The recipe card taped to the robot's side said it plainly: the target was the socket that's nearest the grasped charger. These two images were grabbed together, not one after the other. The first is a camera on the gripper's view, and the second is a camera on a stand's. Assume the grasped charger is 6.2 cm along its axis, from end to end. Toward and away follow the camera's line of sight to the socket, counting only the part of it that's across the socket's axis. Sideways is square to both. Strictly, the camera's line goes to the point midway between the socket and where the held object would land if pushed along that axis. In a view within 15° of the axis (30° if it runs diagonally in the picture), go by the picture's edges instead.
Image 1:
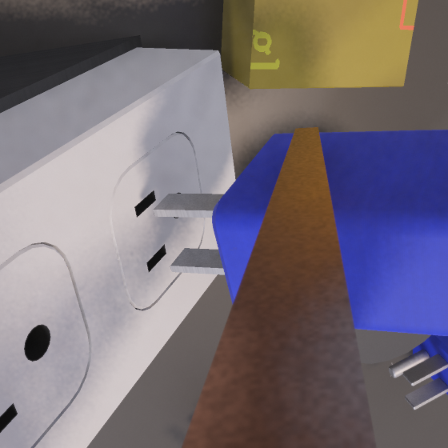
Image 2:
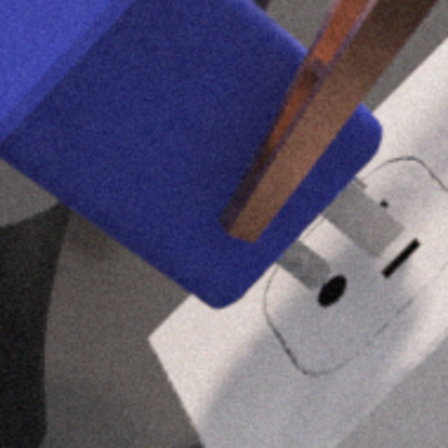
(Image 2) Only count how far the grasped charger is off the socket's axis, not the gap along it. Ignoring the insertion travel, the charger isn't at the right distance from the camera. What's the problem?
It's too close to the camera.
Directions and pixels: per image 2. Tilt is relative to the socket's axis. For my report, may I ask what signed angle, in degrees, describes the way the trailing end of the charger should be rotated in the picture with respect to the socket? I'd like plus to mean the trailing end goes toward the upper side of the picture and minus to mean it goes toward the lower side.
+2°
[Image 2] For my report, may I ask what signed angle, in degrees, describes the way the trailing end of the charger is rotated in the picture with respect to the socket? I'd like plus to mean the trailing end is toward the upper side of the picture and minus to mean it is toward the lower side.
-2°
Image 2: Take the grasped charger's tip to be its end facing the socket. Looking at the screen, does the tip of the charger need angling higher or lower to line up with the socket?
Lower
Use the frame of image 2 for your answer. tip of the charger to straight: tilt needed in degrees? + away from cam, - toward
-5°
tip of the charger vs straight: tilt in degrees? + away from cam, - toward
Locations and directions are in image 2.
+5°
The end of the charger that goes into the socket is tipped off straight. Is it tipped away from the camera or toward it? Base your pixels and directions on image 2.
away
